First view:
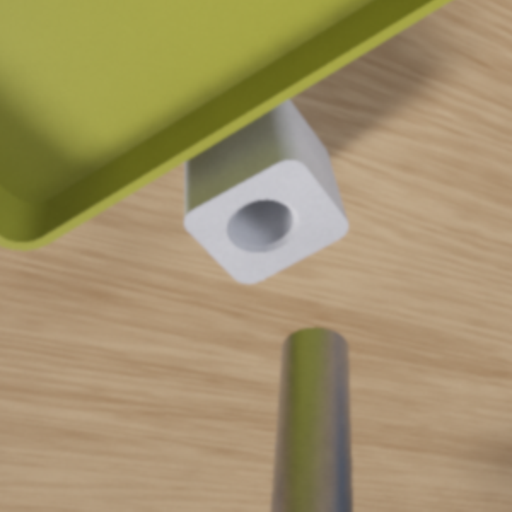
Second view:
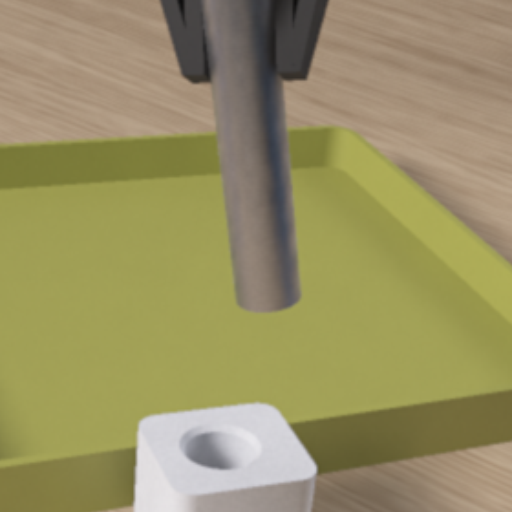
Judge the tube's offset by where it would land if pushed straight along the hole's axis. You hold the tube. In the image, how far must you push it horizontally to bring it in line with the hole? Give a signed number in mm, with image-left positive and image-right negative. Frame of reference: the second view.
+6.5 mm
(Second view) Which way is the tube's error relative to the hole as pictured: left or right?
Right
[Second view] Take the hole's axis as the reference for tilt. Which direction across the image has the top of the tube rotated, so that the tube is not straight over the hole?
Left
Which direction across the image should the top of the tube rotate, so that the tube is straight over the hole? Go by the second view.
Right
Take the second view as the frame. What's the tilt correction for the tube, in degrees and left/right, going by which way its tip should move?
11° left
